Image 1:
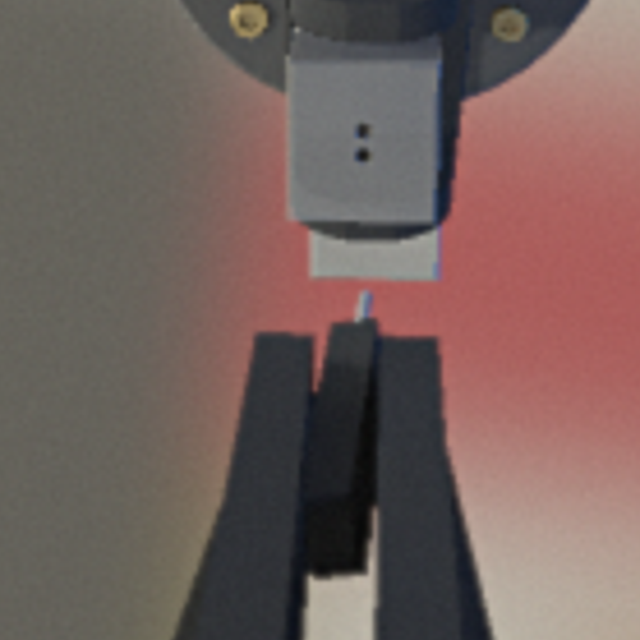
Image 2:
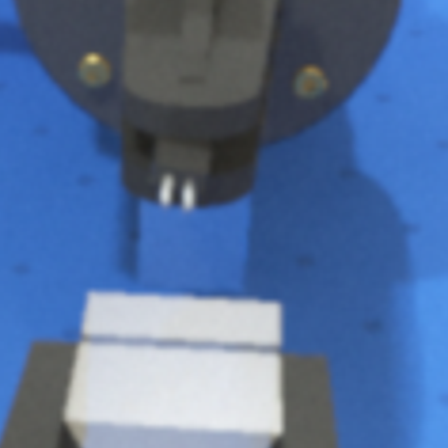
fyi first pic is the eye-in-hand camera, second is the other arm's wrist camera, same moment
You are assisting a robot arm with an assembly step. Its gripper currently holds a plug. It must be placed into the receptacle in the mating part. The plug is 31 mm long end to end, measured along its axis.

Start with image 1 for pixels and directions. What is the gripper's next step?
Swing the plug's rear end 4 deg right, pivoting on its tip. Roll it 12 deg clockwise, as seen from its rear end. Shift the plug 1 mm left and 2 mm away from the camera. Then guide it straight in.
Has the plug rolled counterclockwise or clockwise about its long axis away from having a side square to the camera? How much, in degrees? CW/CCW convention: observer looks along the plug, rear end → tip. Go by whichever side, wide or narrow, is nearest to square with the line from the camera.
Can't tell exactly from this view: somewhere between 6 deg clockwise and 25 deg counterclockwise. I'd look again from closer, or from another side.
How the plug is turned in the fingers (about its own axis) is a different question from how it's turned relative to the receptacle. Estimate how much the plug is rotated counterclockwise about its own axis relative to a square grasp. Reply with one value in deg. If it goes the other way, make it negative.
12
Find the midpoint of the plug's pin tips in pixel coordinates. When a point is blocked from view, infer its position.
(369, 310)
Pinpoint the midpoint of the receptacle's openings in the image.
(363, 143)
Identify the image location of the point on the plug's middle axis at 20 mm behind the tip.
(346, 446)
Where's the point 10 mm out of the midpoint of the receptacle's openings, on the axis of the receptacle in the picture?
(361, 188)
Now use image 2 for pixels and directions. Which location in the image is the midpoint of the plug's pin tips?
(176, 208)
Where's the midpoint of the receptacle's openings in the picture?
(181, 366)
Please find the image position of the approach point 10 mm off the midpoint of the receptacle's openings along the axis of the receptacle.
(185, 315)
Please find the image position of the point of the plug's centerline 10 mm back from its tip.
(180, 168)
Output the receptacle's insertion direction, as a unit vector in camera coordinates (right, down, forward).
[-0.04, 0.35, -0.94]
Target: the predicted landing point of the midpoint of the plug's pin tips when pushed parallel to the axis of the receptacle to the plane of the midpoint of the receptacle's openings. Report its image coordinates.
(157, 376)
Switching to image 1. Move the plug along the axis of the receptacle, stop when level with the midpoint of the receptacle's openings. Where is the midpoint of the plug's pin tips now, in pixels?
(376, 122)
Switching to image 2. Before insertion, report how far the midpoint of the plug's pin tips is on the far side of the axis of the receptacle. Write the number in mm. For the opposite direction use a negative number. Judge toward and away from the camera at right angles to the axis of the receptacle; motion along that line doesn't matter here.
1
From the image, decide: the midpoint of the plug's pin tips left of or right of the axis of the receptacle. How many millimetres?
2 mm left
